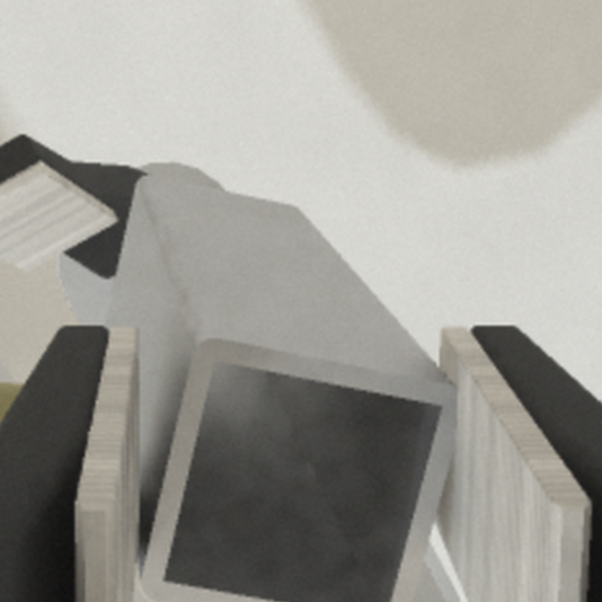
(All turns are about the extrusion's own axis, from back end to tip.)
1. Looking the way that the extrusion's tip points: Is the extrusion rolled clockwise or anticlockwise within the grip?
Clockwise
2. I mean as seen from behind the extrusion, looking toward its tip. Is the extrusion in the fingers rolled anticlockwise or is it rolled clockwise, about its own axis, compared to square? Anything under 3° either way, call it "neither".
Clockwise
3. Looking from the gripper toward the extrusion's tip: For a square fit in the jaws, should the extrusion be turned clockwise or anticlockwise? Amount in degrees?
13° anticlockwise
